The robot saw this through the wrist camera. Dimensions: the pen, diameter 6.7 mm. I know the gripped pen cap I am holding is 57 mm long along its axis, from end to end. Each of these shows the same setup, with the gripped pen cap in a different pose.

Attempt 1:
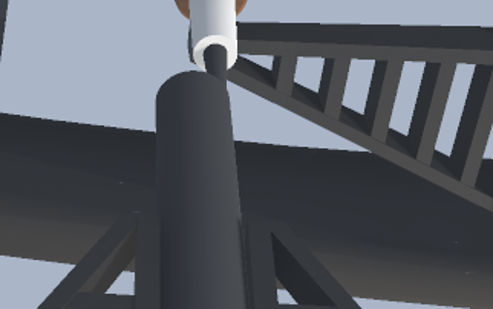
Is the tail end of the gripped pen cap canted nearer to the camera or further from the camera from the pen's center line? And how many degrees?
1° nearer
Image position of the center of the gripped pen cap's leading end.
(192, 100)
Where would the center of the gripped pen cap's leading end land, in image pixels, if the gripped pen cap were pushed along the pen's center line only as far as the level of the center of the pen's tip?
(192, 98)
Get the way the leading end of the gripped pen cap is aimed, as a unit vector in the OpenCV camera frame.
[0.04, -0.61, 0.79]

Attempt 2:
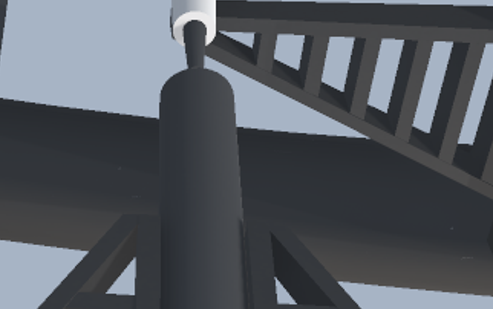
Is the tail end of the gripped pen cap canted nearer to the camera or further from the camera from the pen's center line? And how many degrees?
0°
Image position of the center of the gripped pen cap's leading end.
(196, 97)
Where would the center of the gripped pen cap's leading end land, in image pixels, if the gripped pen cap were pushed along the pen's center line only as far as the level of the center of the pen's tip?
(195, 72)
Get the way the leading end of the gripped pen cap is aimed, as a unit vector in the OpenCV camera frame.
[0.05, -0.62, 0.78]

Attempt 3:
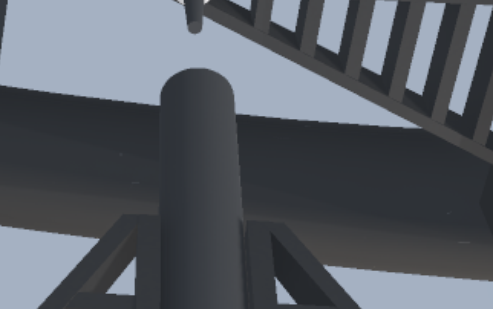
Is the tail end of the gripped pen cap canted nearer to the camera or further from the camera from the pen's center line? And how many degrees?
0°
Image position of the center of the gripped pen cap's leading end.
(196, 97)
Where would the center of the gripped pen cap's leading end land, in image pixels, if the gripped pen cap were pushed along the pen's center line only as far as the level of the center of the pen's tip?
(194, 37)
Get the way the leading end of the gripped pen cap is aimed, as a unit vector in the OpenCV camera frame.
[0.05, -0.62, 0.78]

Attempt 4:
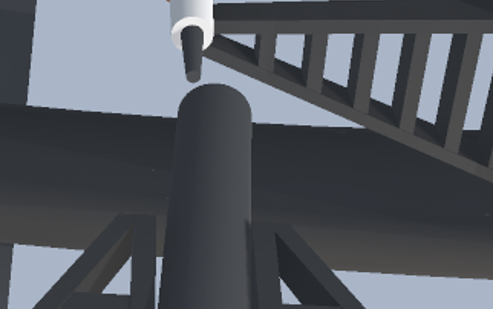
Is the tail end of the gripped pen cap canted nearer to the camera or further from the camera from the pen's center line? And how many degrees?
5° nearer
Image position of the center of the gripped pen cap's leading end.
(214, 114)
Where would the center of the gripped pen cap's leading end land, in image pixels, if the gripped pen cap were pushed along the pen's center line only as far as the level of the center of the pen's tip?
(212, 74)
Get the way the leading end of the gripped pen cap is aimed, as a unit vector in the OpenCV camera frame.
[0.11, -0.55, 0.83]

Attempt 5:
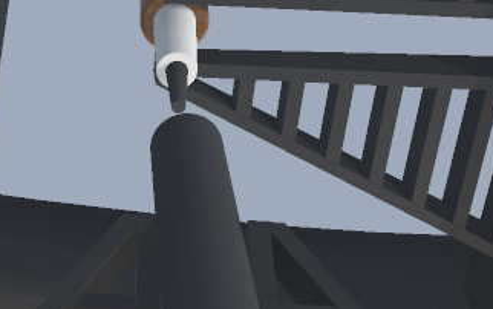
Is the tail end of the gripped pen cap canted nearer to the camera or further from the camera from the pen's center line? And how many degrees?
9° nearer
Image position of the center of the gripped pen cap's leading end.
(186, 146)
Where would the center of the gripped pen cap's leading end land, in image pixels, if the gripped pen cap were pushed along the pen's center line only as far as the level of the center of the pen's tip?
(184, 100)
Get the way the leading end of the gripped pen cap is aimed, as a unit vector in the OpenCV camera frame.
[0.02, -0.41, 0.91]

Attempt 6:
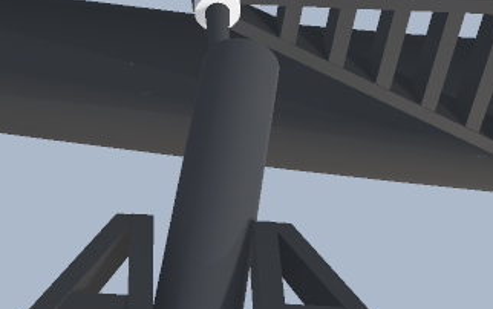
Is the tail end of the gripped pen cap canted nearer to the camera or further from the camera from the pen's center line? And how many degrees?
5° further
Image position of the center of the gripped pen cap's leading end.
(241, 64)
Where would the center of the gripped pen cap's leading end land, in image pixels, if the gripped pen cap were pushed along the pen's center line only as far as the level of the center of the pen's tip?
(240, 54)
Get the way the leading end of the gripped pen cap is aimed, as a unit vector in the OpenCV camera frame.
[0.20, -0.75, 0.63]

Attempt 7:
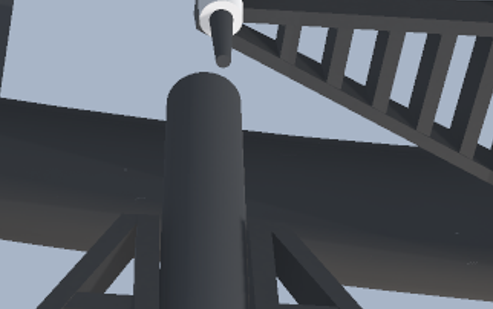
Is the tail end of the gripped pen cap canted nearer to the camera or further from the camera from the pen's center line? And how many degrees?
1° nearer
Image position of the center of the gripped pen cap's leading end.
(203, 102)
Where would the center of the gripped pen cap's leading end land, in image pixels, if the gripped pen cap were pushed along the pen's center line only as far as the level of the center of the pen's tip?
(202, 72)
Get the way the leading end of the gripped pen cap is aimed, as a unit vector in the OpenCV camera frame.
[0.07, -0.60, 0.80]

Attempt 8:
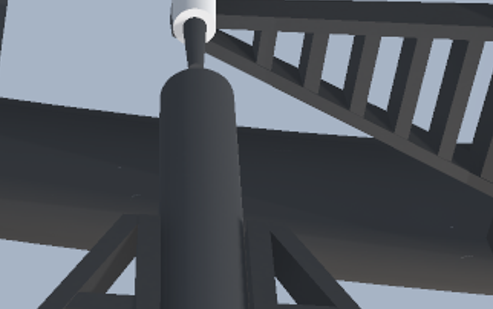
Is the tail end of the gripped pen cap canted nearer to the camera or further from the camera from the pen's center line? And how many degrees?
0°
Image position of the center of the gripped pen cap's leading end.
(196, 97)
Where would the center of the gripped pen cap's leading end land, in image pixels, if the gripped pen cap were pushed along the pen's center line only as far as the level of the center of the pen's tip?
(195, 70)
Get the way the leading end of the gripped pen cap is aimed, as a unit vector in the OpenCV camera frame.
[0.05, -0.62, 0.78]
